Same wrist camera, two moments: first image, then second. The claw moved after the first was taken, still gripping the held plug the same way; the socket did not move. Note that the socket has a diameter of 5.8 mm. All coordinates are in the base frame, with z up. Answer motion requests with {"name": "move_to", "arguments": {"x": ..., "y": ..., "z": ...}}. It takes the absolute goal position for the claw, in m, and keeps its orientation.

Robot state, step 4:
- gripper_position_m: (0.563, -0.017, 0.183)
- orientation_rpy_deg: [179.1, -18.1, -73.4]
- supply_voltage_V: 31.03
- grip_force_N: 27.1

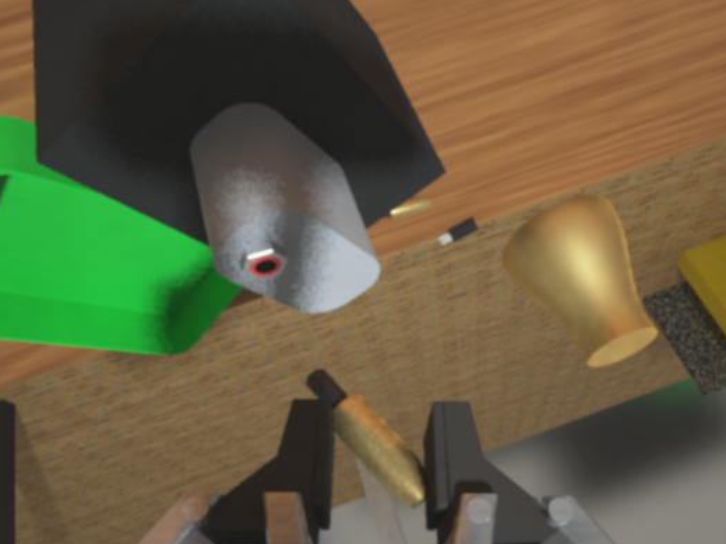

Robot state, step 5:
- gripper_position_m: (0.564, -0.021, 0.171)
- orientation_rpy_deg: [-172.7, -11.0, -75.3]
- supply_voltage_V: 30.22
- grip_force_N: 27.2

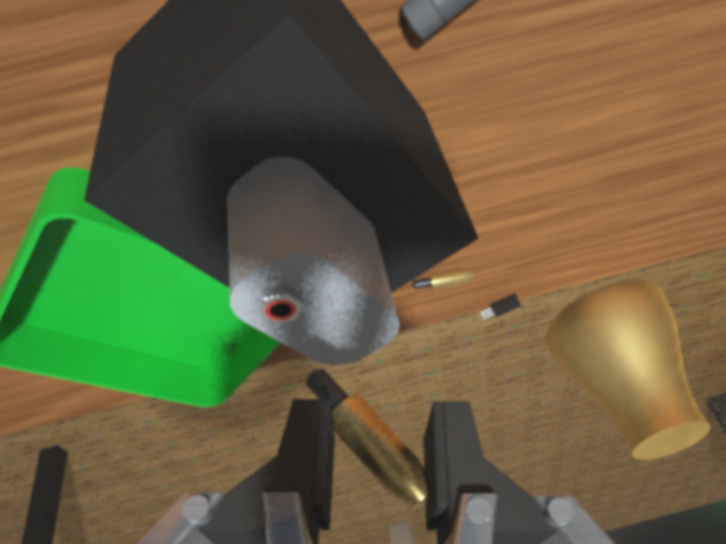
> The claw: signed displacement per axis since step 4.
(0.001, -0.004, -0.012)
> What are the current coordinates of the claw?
(0.564, -0.021, 0.171)
